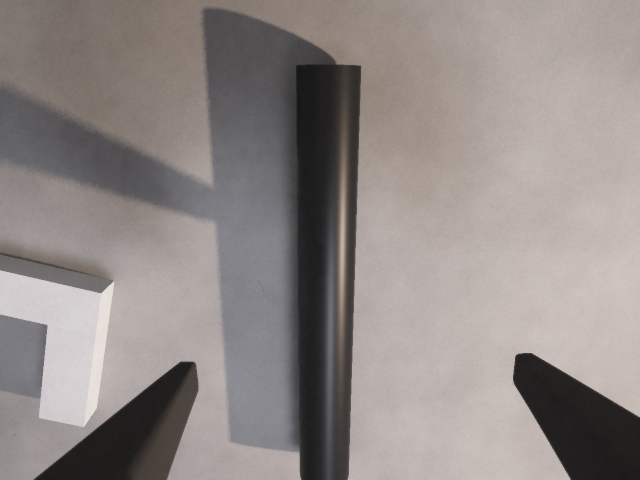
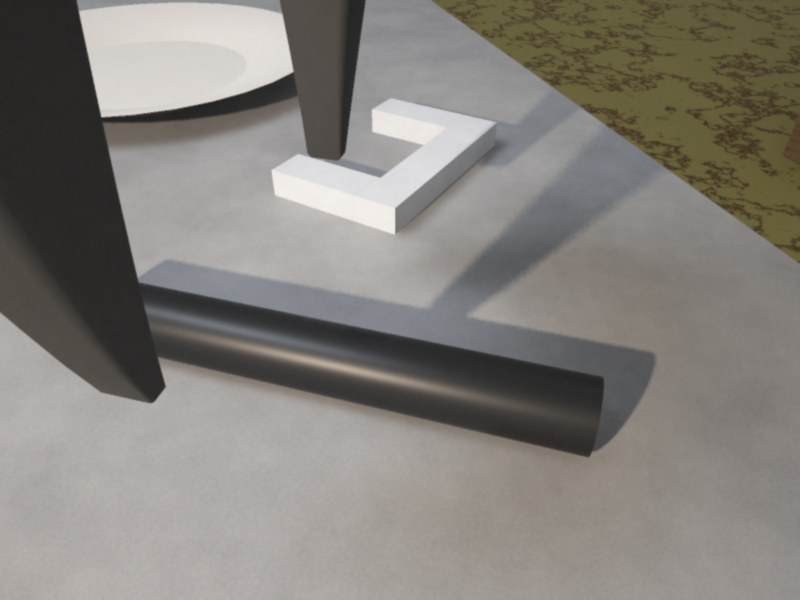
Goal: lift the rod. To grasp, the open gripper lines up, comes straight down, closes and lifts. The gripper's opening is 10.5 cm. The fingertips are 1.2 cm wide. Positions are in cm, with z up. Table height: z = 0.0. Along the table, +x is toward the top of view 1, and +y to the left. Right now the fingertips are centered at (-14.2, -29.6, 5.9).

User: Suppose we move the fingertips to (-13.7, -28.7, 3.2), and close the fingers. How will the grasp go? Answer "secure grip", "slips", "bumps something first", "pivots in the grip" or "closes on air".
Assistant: closes on air

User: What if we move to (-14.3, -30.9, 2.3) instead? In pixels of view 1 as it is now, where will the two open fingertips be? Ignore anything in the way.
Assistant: (249, 324) and (510, 318)

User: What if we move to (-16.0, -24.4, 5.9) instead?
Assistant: (49, 421) and (355, 413)

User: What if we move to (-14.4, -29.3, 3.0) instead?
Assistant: (207, 336) and (477, 330)

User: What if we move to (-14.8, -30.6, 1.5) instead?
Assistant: (247, 326) and (495, 320)

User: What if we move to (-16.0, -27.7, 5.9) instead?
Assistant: (144, 421) and (450, 413)

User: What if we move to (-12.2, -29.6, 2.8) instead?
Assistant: (212, 283) and (489, 276)
